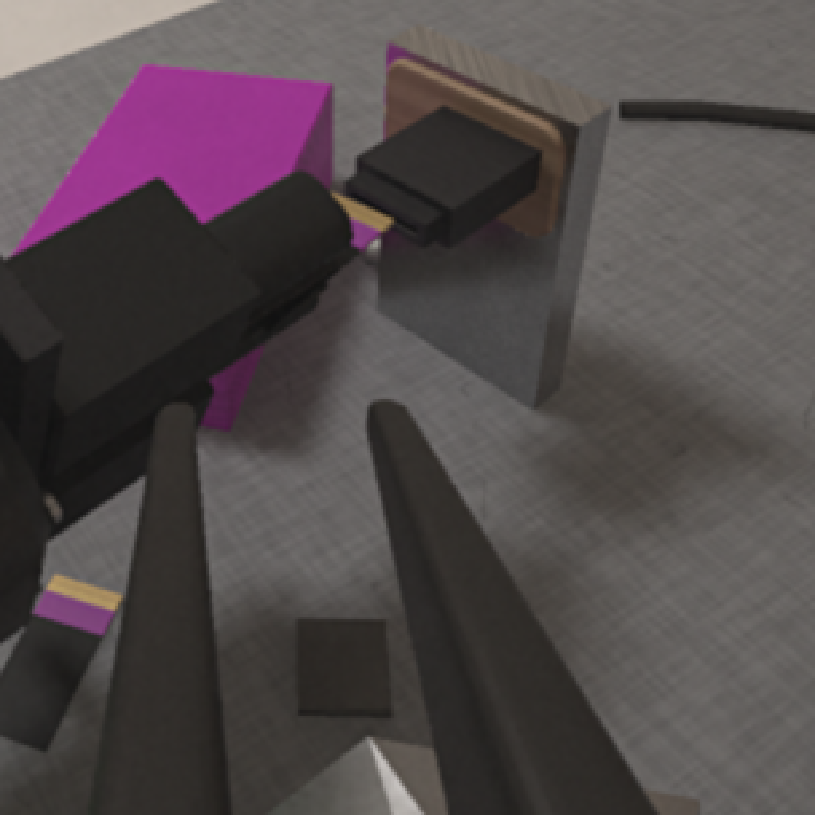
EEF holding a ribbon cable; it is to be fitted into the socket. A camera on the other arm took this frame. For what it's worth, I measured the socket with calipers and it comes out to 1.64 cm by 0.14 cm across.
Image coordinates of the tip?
(358, 205)
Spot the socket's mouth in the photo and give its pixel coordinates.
(383, 213)
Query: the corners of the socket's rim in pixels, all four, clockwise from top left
(352, 193), (416, 229), (415, 235), (352, 198)
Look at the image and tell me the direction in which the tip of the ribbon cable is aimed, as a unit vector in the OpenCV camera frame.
[0.69, -0.54, 0.49]
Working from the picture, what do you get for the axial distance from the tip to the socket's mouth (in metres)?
0.0078 m
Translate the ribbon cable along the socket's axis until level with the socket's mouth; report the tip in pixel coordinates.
(387, 187)
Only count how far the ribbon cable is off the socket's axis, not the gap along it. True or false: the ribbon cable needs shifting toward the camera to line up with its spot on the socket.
False
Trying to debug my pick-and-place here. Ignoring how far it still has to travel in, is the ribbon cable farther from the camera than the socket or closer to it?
Closer
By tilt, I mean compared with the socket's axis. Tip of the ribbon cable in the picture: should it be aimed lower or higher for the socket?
lower
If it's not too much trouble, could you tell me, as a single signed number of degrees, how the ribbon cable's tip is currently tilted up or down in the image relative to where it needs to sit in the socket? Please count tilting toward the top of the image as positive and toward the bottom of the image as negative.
+7°
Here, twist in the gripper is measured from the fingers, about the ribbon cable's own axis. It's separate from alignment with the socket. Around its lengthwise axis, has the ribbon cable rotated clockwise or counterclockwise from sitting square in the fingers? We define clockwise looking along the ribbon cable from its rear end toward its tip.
counterclockwise
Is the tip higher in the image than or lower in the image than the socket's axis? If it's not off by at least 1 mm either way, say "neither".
higher
